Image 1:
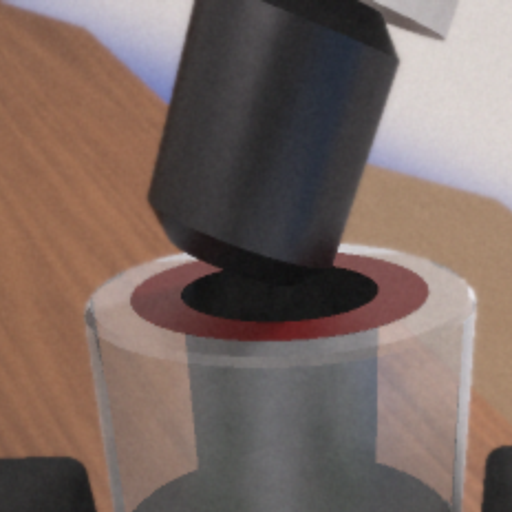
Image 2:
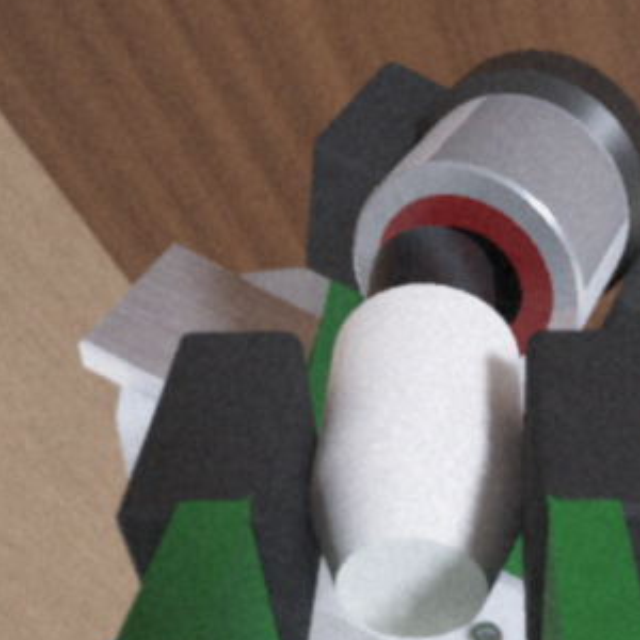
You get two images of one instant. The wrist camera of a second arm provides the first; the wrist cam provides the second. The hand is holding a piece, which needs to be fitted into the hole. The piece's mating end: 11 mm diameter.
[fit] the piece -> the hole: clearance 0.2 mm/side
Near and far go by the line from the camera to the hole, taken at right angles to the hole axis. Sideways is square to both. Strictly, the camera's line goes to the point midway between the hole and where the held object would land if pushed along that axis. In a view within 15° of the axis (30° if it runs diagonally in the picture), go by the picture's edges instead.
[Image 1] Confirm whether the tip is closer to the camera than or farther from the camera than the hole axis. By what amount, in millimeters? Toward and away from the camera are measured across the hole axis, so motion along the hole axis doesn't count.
Farther, 1.0 mm
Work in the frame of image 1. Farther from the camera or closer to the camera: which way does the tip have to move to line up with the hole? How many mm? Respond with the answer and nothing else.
Closer, 1.0 mm
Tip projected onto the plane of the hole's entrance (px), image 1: (235,287)
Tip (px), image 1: (233,260)
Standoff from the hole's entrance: 1.5 mm
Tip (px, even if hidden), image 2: (432,274)
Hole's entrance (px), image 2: (463,285)
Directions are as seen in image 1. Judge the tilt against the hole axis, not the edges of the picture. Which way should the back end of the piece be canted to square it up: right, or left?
It should be canted left.
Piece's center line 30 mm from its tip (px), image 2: (417,504)
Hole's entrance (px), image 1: (280,291)
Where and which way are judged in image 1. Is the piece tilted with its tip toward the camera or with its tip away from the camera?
It's tilted 5° with its tip toward the camera.
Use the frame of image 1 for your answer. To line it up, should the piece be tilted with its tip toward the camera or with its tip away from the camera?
Tilt it 5° with its tip away from the camera.
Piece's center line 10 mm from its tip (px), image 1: (287,70)
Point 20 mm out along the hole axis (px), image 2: (368,414)
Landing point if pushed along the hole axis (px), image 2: (439,265)
